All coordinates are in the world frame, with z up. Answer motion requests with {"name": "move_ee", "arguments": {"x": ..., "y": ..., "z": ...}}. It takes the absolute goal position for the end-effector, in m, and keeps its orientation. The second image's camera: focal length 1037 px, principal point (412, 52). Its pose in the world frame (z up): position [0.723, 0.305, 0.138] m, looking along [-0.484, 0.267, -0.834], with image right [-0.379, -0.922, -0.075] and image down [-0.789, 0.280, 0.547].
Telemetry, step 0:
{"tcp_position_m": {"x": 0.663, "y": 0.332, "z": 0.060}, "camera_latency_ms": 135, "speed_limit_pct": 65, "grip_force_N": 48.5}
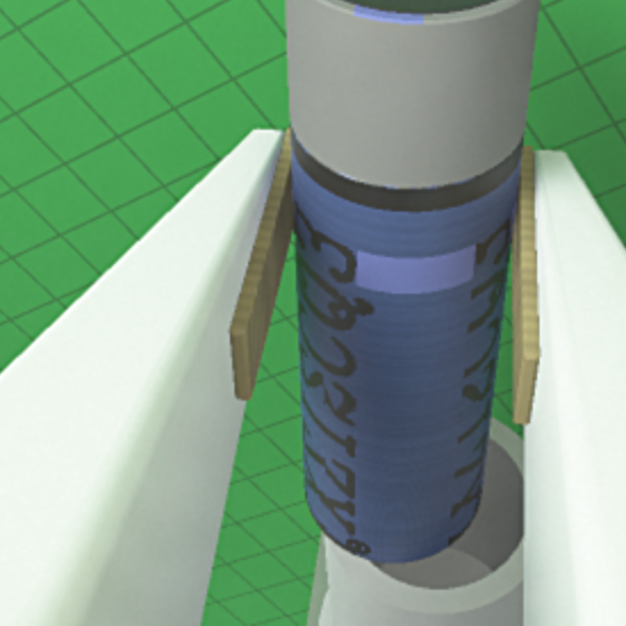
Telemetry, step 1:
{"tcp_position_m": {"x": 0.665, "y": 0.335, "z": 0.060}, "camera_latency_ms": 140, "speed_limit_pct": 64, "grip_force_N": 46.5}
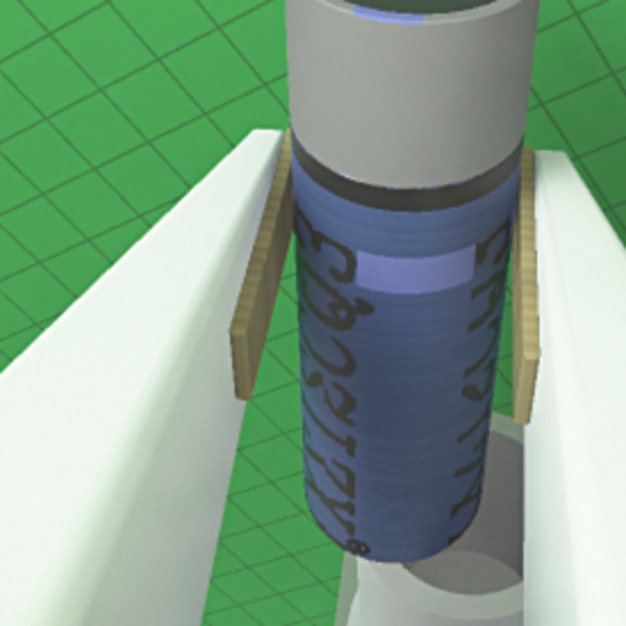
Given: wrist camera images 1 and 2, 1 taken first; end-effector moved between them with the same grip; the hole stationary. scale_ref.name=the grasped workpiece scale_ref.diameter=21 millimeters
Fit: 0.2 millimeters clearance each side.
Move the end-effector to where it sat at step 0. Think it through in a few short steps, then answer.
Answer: Now at {"x": 0.665, "y": 0.335, "z": 0.060}
Move by {"x": -0.002, "y": -0.003, "z": 0.000}
x: 0.665 - 0.002 = 0.663
y: 0.335 - 0.003 = 0.332
z: 0.060 + 0.000 = 0.060
=> {"name": "move_ee", "arguments": {"x": 0.663, "y": 0.332, "z": 0.060}}
